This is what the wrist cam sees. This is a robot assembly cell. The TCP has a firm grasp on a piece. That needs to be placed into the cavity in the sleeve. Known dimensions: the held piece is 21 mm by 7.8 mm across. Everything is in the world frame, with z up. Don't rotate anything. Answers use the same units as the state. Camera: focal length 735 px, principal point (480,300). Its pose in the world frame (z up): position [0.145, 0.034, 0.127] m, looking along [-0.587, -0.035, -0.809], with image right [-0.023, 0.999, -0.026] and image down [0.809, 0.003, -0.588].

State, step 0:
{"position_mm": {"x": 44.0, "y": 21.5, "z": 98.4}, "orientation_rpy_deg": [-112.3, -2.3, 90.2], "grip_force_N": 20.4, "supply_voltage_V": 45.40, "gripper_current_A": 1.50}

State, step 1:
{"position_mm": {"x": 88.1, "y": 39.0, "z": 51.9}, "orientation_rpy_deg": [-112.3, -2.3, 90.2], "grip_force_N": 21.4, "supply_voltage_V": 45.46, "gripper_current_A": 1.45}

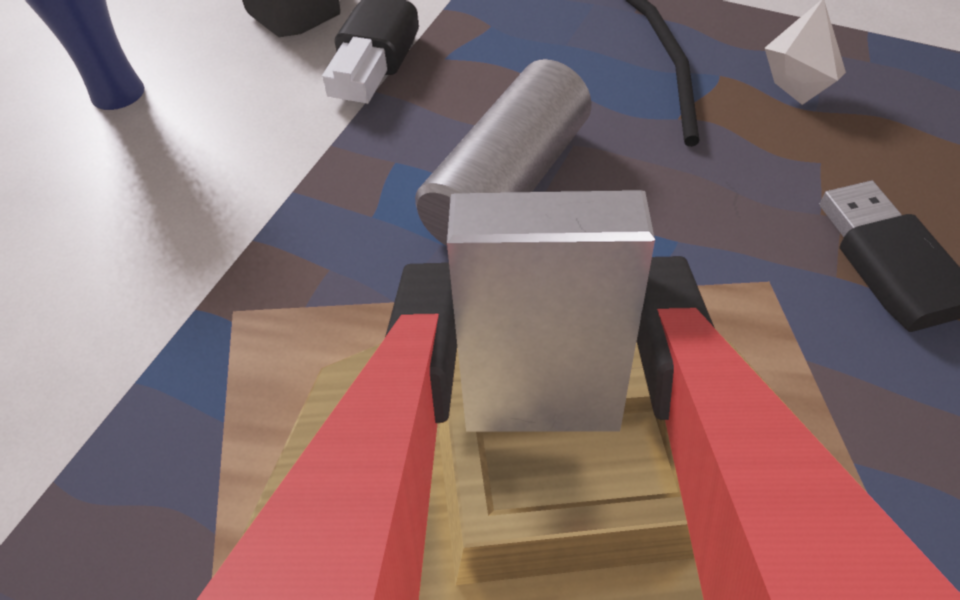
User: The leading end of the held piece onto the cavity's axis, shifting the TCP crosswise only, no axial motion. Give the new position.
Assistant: {"x": 91.0, "y": 45.9, "z": 51.2}

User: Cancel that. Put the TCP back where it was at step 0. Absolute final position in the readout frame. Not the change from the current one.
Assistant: {"x": 44.0, "y": 21.5, "z": 98.4}
